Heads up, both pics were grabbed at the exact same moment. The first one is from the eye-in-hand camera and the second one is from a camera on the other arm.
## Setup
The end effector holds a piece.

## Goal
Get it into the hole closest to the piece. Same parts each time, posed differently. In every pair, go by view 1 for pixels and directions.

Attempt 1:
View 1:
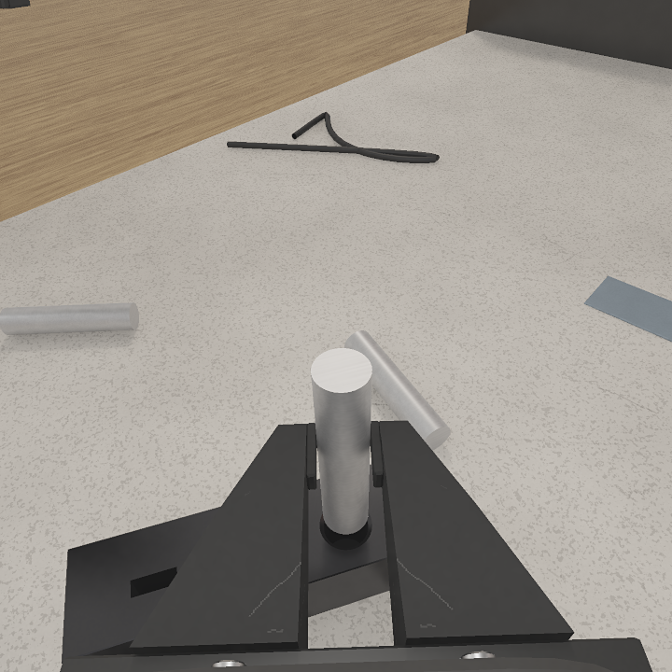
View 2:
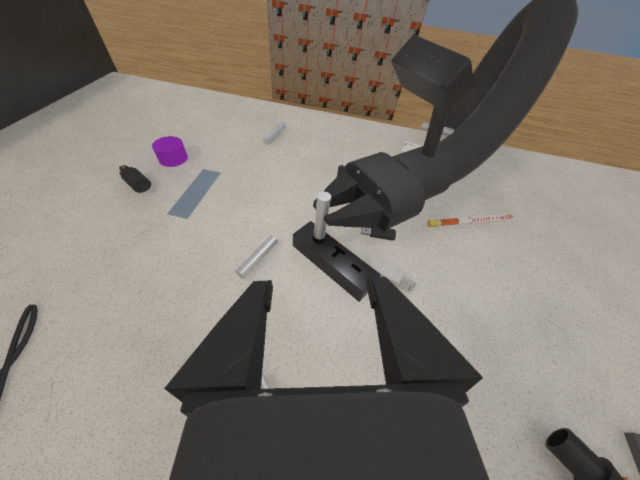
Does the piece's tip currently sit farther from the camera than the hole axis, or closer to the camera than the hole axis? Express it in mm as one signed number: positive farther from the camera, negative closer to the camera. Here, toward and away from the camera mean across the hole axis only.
-0.1
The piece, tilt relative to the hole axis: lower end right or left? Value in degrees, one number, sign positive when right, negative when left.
0
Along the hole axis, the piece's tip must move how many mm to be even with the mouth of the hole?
6.6 mm

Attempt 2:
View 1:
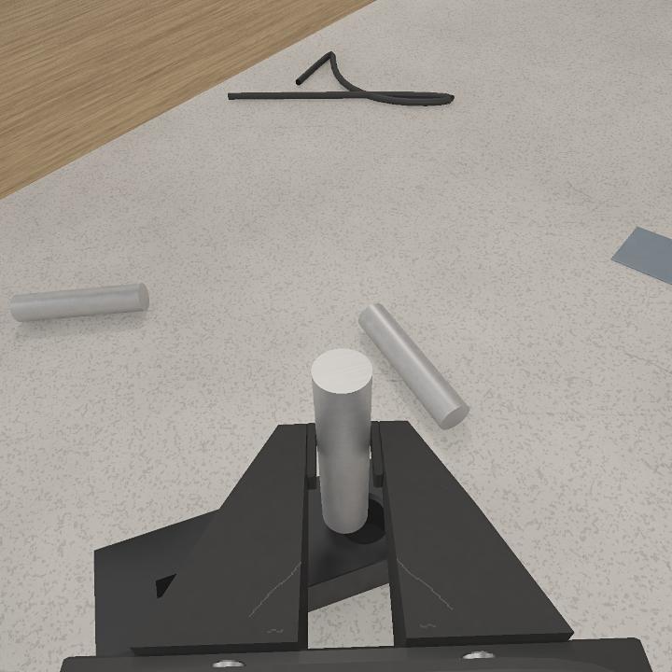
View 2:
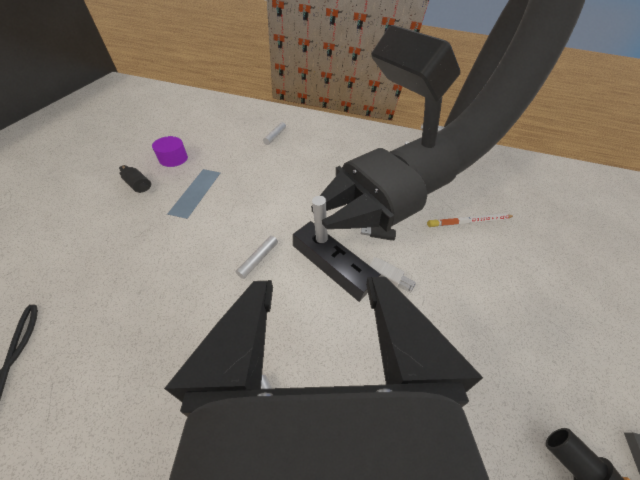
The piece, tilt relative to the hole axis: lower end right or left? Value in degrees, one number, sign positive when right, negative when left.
-4
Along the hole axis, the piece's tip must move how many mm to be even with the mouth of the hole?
5.5 mm

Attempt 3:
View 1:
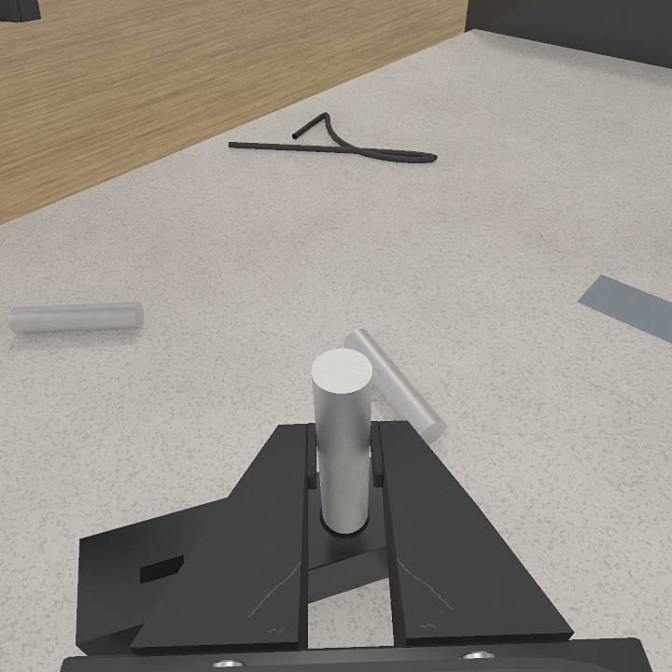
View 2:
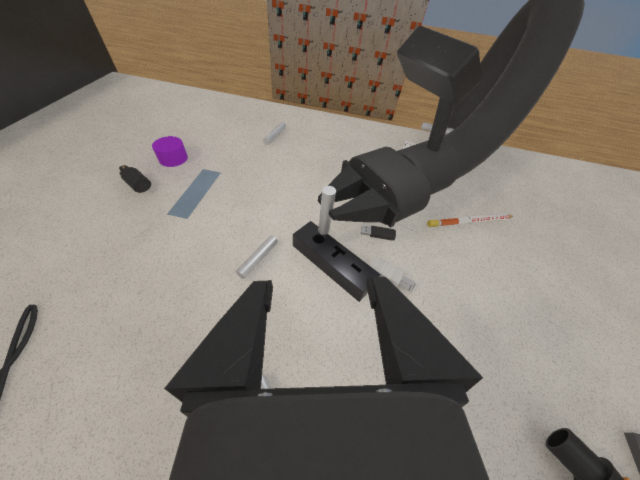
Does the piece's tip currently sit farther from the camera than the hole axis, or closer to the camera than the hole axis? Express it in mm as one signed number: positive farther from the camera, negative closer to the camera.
-5.2
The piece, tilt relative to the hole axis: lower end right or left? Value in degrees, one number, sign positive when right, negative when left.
0
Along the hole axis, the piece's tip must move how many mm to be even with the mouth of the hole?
11.3 mm

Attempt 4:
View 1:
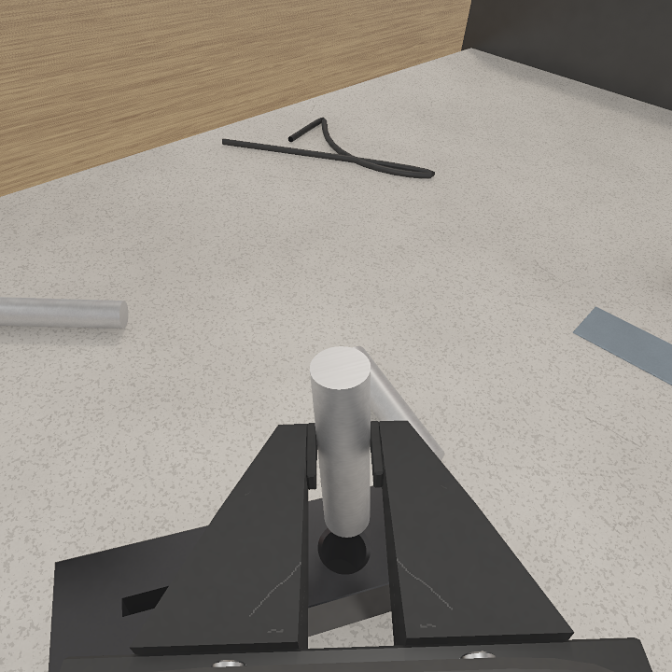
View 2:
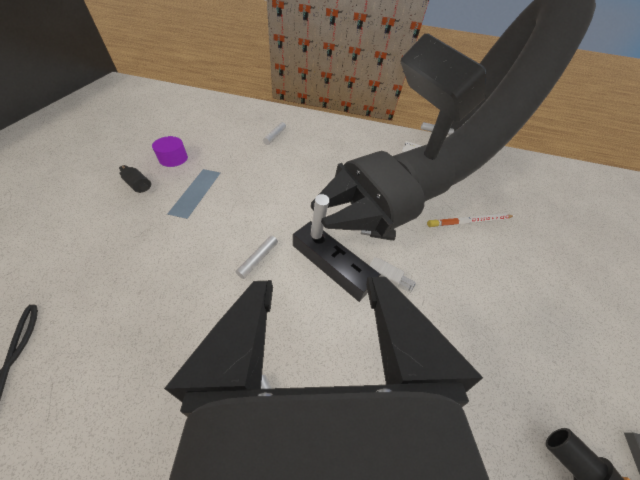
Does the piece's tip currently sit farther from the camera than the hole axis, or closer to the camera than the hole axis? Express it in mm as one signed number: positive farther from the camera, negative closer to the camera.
4.0
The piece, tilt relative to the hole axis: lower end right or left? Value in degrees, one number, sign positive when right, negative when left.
6
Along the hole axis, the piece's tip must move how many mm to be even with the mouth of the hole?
10.3 mm

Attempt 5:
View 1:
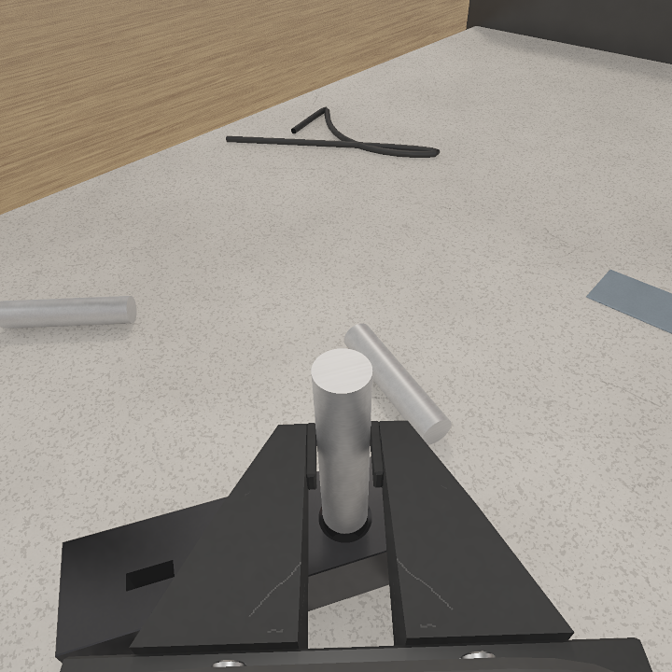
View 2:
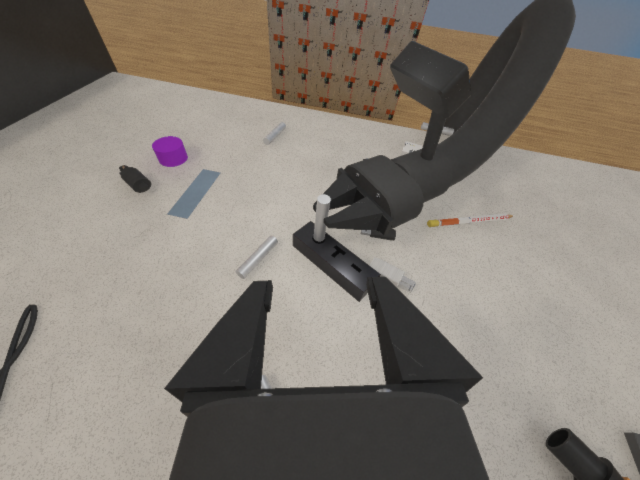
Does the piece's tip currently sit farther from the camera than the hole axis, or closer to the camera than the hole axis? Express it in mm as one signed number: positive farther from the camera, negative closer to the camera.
0.0
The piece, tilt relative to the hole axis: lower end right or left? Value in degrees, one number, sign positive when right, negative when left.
0
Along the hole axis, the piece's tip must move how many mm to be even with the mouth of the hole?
2.7 mm
